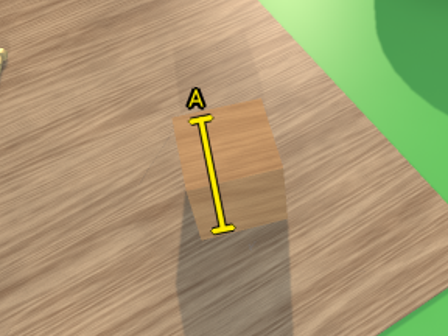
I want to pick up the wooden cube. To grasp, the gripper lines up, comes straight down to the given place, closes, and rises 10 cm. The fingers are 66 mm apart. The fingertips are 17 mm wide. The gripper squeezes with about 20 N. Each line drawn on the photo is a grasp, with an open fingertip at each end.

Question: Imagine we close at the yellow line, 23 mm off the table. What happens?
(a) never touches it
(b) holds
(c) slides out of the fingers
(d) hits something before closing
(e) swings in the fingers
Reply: b
